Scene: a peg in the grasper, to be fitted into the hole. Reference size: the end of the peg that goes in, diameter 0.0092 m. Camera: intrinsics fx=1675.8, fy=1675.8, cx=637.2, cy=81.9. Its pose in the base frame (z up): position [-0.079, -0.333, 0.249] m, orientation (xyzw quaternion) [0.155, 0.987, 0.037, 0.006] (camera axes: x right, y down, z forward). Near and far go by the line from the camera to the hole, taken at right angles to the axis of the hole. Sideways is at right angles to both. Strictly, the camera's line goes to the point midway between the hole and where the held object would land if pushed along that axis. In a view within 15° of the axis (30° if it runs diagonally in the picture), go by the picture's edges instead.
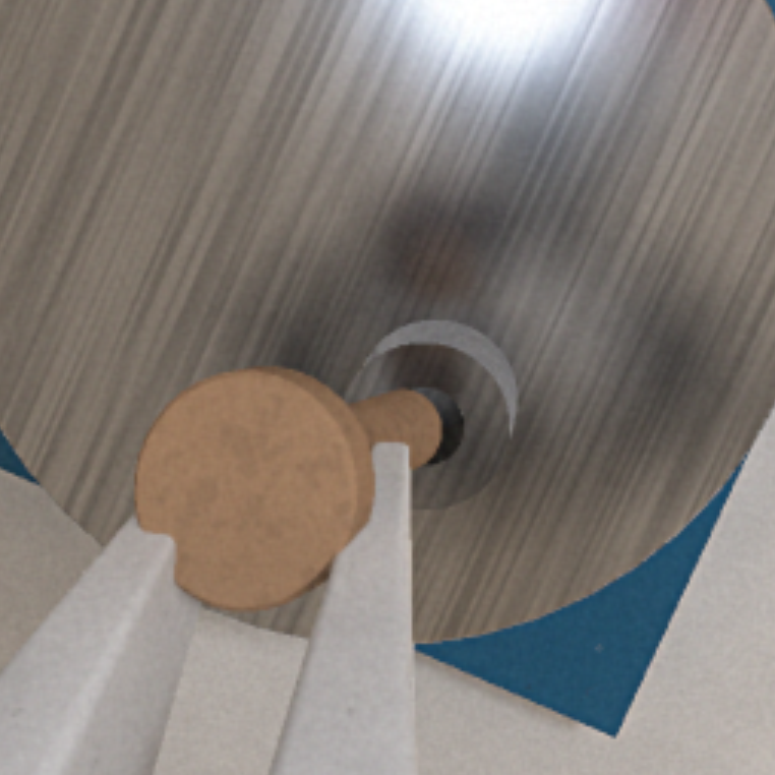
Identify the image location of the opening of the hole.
(424, 426)
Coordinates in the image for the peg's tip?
(403, 429)
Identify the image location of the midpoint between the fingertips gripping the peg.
(305, 456)
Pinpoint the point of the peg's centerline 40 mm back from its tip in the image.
(264, 482)
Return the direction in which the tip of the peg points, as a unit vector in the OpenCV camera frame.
[0.18, 0.08, 0.98]
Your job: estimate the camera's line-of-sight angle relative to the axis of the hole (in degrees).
17 deg
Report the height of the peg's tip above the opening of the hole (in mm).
10.6 mm
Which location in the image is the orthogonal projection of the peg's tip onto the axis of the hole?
(412, 452)
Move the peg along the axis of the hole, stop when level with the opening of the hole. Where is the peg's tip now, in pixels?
(415, 405)
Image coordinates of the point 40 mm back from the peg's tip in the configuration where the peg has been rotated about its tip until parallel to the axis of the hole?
(342, 553)
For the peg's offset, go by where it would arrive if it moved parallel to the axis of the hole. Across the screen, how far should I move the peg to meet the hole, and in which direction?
2.1 mm to the right
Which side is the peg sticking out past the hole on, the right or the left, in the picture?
left
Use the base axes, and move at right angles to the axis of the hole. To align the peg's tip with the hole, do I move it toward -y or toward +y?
+y
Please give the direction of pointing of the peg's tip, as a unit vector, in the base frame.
[-0.12, 0.20, -0.97]
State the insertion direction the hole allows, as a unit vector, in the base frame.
[0.00, 0.00, -1.00]
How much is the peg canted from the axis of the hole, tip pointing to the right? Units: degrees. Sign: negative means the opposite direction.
13
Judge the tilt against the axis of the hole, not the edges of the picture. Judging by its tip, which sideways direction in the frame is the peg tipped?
Right
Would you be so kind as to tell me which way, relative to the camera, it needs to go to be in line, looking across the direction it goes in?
Away from the camera
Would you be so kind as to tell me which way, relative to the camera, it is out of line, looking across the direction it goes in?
Toward the camera
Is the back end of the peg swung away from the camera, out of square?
No
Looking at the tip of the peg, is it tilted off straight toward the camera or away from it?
Away
